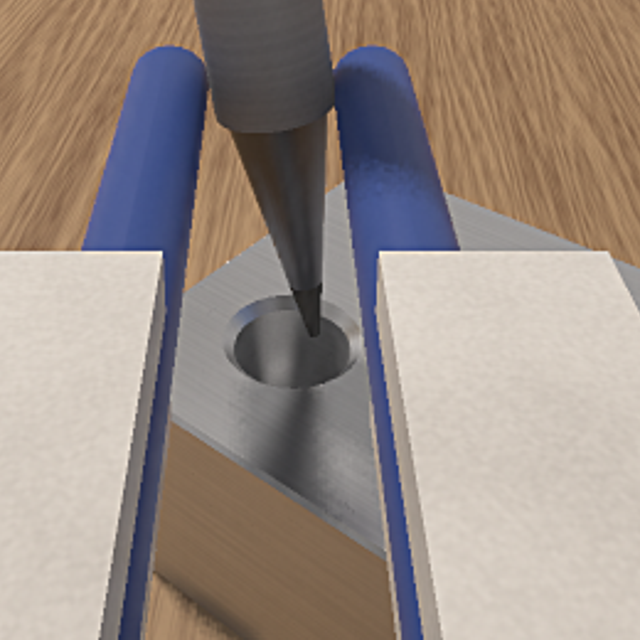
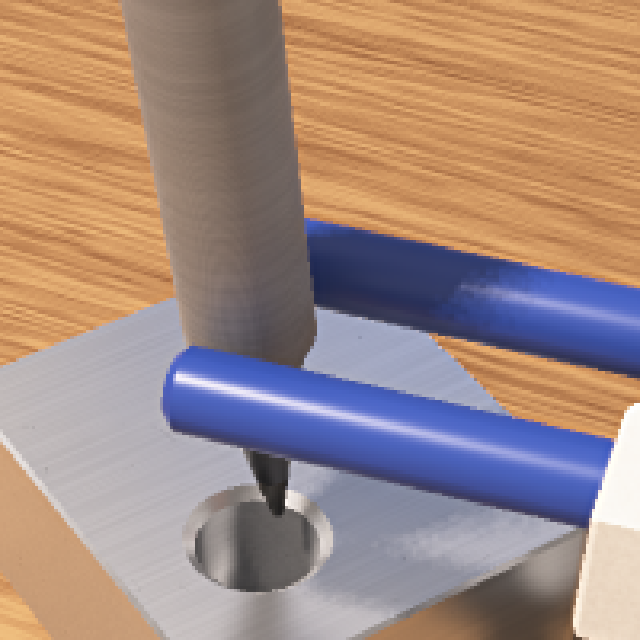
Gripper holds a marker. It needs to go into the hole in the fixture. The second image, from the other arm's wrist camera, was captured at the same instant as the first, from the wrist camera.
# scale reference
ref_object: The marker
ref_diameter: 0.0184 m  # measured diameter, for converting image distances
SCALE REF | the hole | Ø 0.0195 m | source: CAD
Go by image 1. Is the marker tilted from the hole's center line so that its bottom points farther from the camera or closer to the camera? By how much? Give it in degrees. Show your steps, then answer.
If it were straight, the marker would be seen about 50° from end-on
It's seen about 54° from end-on
Its back end leans 54 - 50 = 4° farther from the camera, so its bottom points closer to the camera
So: Closer, 4 degrees
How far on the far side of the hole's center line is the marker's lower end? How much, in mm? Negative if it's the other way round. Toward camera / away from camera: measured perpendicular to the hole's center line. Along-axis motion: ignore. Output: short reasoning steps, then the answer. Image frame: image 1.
Image 1: bottom at (314, 333), hole at (292, 338)
Image 2: bottom at (277, 512), hole at (257, 537)
Let g be the gap along the axis, d the offset away from image 1's camera, and s the offset to the right in image 1
s ≈ 3.6 mm
In image 1 it looks 0.8 mm out along the axis: 0.77 g + 0.64 d - 0.01 s = 0.8
In image 2 it looks 3.0 mm across the axis (right is positive): -0.94 d + 0.34 s = 3.0
Solving: g = 2.7 mm, d = -1.9 mm
So: -1.9
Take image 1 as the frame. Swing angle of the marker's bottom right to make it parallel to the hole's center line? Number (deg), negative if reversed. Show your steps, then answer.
Bottom at (314, 333)
50 mm back along its center line: (266, 50)
If it were straight, that would be at (320, 55)
The difference has a component of 54.2 px left
At about 6.9 px/mm, that's 54.2 / 6.9 = 7.9 mm
Its back end leans asin(7.9 / 50) = 9° that way, so its bottom points right
So: -9
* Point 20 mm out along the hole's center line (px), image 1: (293, 237)
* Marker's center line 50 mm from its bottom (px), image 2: (243, 287)
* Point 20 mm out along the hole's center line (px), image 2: (258, 442)
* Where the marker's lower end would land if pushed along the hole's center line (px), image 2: (277, 524)
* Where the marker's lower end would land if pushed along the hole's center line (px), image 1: (314, 347)
